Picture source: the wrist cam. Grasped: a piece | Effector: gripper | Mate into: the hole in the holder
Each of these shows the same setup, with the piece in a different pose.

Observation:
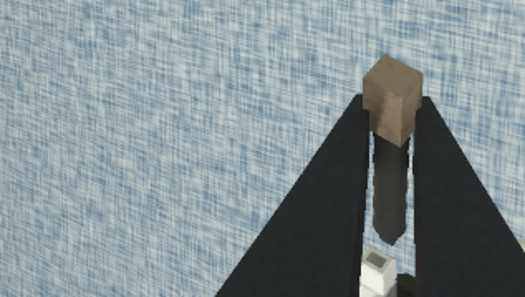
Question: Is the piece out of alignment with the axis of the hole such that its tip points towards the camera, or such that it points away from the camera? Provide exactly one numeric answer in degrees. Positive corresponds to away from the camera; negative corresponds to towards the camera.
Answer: +2
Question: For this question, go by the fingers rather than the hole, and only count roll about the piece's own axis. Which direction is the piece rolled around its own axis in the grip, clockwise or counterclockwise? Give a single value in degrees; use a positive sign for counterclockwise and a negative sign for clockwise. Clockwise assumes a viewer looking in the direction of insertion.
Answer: -32
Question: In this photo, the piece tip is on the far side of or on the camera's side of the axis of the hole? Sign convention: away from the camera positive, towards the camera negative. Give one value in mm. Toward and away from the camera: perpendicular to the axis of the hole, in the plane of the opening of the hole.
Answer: +3.4
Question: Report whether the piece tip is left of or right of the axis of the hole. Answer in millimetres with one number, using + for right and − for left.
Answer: +2.8
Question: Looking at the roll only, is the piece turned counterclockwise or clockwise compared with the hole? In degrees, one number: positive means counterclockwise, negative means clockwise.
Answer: -1
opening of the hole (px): (376, 259)

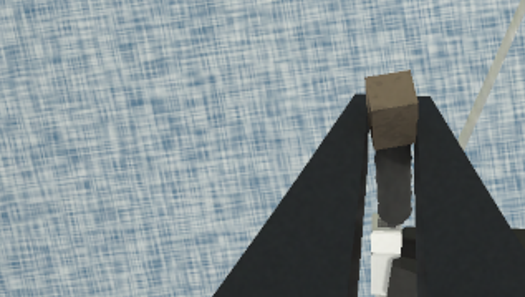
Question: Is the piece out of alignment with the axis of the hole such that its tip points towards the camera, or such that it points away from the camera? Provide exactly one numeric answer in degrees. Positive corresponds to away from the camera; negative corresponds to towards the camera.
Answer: +11
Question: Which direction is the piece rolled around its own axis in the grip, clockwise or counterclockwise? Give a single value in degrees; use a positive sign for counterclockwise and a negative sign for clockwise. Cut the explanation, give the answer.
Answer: +12
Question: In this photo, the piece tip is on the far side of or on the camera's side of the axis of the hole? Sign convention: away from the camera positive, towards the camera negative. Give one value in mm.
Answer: -0.2
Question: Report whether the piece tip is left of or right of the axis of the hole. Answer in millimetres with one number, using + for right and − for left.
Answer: +1.8
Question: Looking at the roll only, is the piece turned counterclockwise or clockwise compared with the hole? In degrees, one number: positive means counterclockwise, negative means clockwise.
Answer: +12
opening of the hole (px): (386, 222)

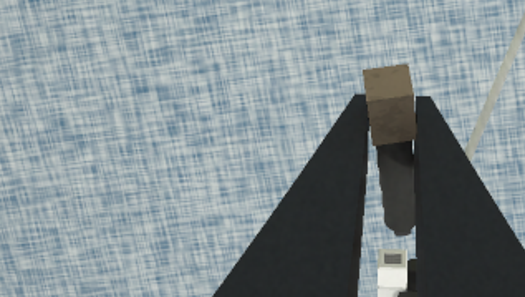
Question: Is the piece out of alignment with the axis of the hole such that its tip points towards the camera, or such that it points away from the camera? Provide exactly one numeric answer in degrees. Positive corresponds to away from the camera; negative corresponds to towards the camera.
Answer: +4
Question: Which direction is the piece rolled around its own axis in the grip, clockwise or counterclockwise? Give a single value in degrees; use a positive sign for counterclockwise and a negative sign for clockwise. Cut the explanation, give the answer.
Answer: +9
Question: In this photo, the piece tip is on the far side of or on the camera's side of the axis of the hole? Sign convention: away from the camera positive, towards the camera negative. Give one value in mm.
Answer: +0.9
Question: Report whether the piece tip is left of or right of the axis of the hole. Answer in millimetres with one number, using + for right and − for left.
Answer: +1.9
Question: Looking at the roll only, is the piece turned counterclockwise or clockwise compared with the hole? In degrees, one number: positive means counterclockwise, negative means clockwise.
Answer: +9
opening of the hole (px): (392, 258)

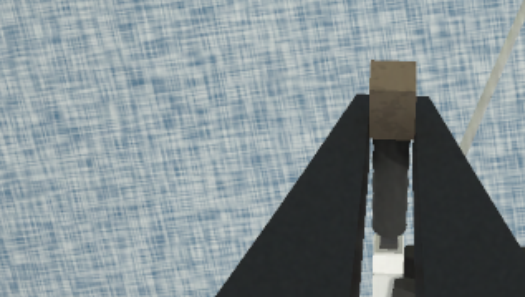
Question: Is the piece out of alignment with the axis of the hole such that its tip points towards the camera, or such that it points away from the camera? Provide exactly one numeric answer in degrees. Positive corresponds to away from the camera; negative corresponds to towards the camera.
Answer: 0
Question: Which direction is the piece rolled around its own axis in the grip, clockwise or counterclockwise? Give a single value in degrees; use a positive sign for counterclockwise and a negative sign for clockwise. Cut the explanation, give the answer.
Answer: 0
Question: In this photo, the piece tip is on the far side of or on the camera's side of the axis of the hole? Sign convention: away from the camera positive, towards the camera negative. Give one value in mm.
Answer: 0.0
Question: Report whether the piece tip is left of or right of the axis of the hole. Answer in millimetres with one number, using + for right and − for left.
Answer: 0.0
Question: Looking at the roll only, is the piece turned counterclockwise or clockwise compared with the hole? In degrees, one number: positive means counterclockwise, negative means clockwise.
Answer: 0
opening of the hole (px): (388, 244)

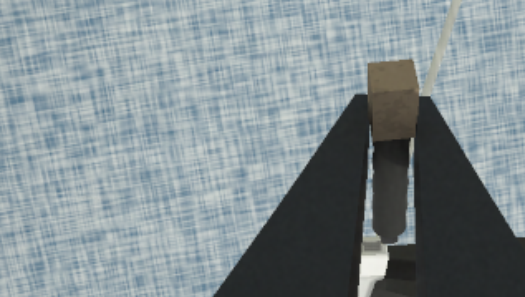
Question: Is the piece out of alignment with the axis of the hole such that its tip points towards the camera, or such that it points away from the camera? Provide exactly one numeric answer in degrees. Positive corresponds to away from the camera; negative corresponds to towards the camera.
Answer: +2
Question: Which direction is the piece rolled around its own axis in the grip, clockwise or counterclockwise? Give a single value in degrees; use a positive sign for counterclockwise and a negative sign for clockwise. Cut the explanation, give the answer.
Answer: +9
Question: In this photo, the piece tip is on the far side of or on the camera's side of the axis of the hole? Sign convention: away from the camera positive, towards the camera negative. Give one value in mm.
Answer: +1.0
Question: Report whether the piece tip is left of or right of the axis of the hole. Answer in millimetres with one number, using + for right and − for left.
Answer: +3.2
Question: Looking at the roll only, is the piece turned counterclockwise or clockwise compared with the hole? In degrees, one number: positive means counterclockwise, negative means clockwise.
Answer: +1
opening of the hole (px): (372, 246)

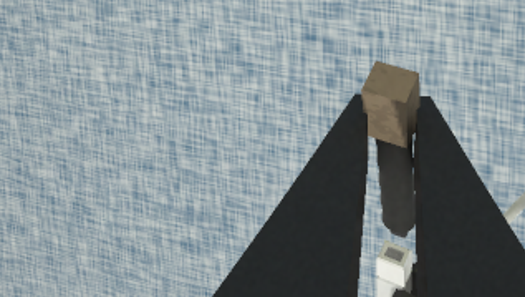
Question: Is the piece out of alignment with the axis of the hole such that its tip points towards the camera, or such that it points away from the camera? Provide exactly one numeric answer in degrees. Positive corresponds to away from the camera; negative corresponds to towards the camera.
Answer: +2
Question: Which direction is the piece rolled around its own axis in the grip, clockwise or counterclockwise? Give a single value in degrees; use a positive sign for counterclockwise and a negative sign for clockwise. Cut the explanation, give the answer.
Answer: -20
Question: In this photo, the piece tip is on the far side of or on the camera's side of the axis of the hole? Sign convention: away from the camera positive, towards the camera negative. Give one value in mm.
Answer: +0.1
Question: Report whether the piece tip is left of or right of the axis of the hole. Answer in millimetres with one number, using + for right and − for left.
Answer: +1.1
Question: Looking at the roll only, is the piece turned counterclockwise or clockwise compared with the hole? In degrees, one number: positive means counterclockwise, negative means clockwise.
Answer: +2
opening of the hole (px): (394, 254)

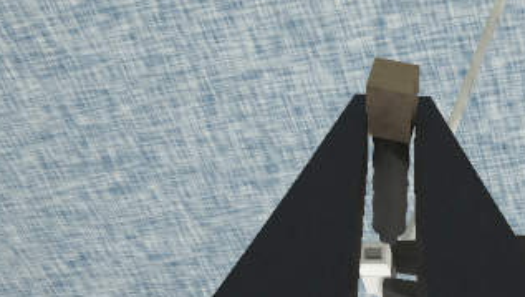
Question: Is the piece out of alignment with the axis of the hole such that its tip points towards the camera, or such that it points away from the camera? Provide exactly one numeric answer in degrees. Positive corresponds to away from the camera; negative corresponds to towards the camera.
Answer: -13
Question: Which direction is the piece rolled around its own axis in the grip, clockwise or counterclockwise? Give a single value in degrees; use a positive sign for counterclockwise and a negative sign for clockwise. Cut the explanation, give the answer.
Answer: -11
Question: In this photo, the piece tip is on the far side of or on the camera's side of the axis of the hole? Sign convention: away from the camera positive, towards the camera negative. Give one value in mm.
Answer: +1.0
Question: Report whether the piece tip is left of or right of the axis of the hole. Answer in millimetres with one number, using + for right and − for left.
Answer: +3.9
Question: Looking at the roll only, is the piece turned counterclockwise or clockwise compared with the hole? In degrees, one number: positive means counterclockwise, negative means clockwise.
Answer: -11
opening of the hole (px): (372, 253)

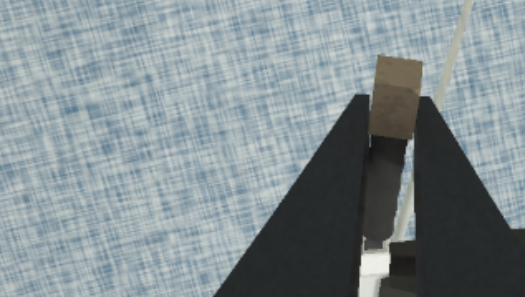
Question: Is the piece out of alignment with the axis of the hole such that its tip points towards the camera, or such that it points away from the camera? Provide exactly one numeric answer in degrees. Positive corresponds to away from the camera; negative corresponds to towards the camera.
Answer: -2
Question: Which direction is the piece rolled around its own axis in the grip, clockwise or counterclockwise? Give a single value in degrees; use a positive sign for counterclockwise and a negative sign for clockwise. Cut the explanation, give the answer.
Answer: -3
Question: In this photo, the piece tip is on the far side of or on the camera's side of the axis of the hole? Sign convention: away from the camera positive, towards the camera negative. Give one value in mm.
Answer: -1.1
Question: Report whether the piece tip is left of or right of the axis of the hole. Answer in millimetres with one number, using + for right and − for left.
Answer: 0.0
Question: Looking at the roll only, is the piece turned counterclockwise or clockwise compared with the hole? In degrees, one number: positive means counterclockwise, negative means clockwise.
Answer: -11
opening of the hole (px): (373, 244)
